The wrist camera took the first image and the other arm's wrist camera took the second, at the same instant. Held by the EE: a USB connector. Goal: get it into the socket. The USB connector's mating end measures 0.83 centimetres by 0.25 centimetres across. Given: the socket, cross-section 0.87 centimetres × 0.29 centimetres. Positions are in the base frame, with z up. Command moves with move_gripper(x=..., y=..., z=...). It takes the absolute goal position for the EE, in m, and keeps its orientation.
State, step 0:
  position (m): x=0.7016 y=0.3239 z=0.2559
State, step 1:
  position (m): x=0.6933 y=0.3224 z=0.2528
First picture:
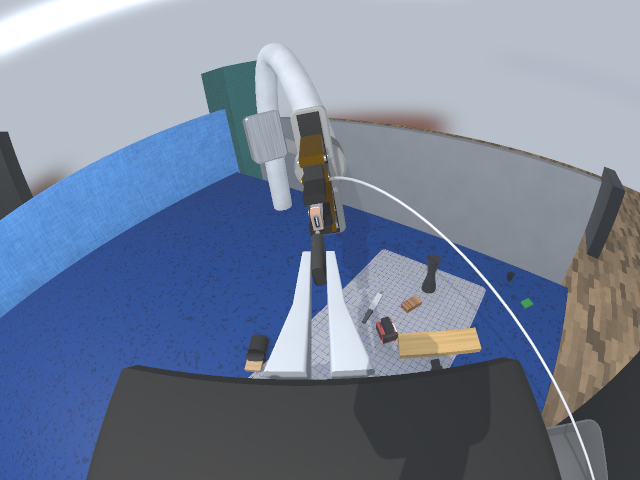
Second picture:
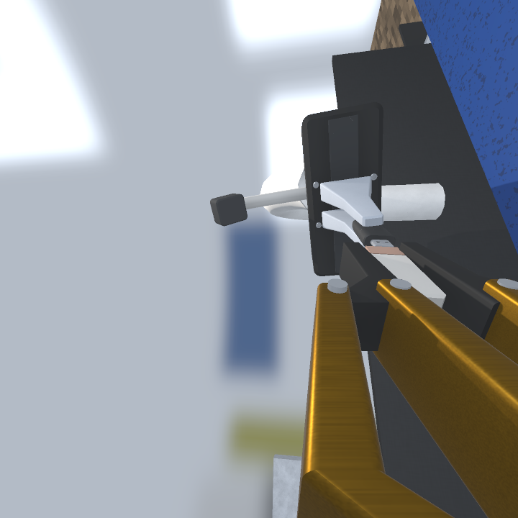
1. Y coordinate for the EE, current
0.3224
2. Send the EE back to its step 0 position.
move_gripper(x=0.7016, y=0.3239, z=0.2559)
